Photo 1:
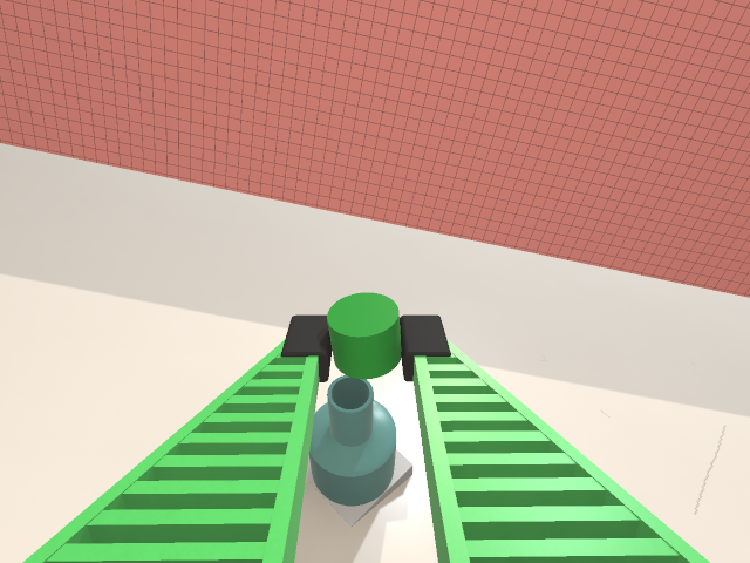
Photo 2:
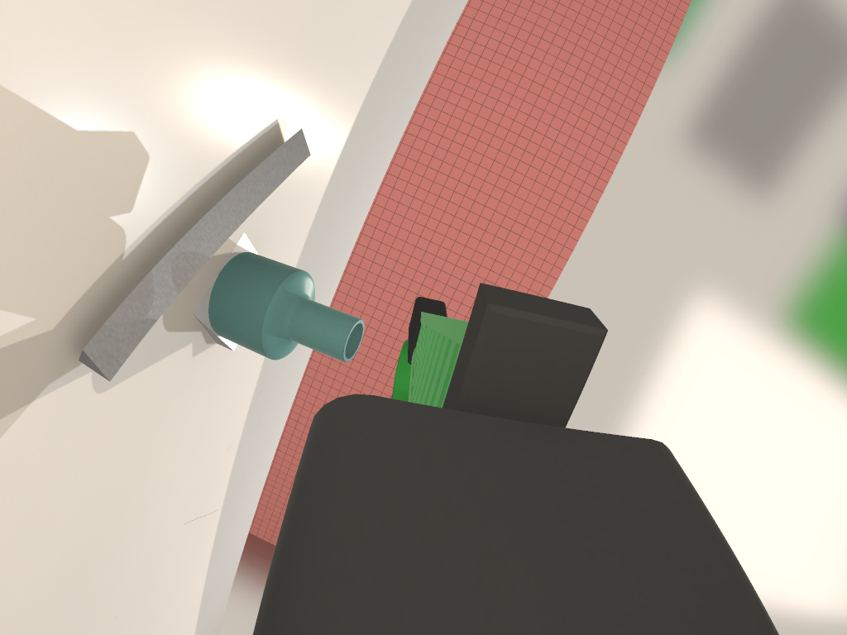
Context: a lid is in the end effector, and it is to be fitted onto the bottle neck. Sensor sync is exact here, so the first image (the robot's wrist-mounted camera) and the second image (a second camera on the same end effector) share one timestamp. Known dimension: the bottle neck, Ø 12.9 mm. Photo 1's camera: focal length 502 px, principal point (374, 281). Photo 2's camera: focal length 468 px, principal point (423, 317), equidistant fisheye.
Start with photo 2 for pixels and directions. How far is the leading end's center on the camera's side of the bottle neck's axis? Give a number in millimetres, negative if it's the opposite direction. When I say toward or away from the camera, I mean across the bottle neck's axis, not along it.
-4.0
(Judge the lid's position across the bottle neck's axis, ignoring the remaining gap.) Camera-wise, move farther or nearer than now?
Nearer
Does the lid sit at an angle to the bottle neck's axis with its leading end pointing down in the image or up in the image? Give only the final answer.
Down
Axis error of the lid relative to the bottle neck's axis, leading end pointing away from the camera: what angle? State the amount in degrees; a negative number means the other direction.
-6
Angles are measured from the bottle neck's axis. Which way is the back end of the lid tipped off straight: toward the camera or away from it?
The back end is tipped away from the camera.
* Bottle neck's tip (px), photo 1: (350, 392)
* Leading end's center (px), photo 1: (367, 355)
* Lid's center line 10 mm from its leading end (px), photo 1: (364, 325)
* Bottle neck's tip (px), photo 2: (354, 341)
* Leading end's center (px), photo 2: (399, 370)
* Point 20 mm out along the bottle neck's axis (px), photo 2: (421, 366)
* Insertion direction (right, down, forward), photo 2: [-0.92, -0.33, 0.20]
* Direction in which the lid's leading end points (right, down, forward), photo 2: [-0.98, -0.19, 0.09]
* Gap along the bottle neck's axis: 14.1 mm
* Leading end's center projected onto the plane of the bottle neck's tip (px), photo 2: (354, 353)
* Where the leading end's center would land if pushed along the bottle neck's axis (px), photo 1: (367, 387)
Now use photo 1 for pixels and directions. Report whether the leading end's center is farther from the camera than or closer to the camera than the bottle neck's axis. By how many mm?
Farther, 1.7 mm
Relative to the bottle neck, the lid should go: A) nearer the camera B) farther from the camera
A
